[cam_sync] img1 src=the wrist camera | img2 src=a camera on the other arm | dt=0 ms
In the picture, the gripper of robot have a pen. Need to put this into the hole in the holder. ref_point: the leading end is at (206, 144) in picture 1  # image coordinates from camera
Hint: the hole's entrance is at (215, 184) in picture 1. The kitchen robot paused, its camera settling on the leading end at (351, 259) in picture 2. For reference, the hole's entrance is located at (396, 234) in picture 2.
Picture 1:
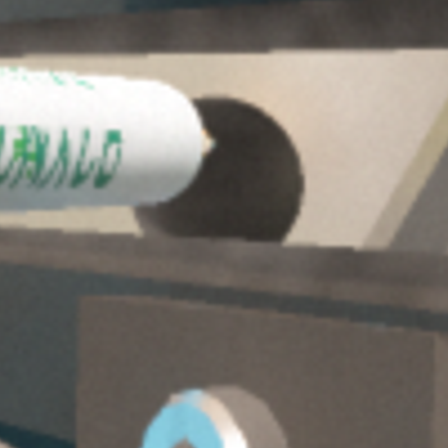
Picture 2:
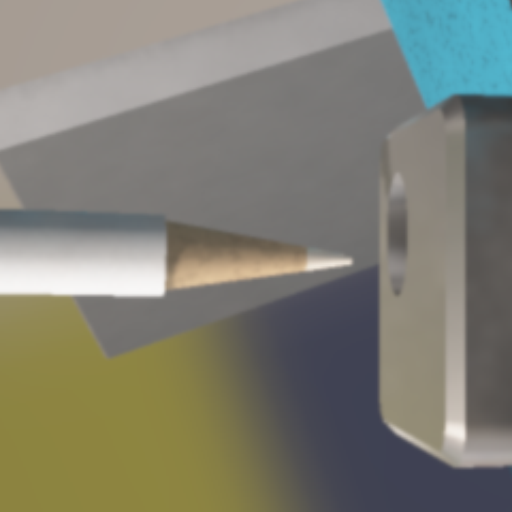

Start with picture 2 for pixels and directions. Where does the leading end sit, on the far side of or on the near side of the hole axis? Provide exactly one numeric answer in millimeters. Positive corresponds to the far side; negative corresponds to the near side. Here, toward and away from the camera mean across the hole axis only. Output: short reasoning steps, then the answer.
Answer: Leading end at (351, 259), hole at (396, 234)
Gap along the axis ≈ 4.6 mm
Pushed straight in, it lands at (398, 260)
Its miss has a component of 2.1 px to the near side
Scale that way ≈ 1.76 px/mm
Offset = 2.1 / 1.76 = 1.2 mm
So: -1.2

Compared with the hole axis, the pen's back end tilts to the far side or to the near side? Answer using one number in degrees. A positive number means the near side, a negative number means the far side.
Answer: 2
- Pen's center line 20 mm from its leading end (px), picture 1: (132, 142)
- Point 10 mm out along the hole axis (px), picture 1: (187, 185)
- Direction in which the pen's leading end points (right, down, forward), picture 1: [0.35, -0.01, 0.94]
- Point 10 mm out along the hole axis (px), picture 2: (293, 233)
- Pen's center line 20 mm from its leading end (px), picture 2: (134, 254)
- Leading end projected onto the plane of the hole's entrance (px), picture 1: (219, 144)

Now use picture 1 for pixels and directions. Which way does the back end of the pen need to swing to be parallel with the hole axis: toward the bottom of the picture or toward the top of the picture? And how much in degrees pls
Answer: 0°

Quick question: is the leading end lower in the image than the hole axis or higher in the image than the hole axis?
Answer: Higher

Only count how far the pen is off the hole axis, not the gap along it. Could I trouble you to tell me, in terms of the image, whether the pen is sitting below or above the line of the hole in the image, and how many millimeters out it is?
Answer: Above, 2.7 mm

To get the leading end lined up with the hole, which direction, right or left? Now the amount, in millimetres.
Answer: 0.2 mm left
